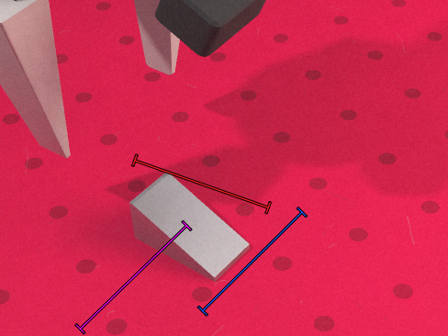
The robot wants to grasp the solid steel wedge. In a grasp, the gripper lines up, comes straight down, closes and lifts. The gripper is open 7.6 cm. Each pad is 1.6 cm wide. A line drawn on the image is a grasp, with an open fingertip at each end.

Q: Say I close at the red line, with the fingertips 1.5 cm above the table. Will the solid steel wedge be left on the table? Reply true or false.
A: true
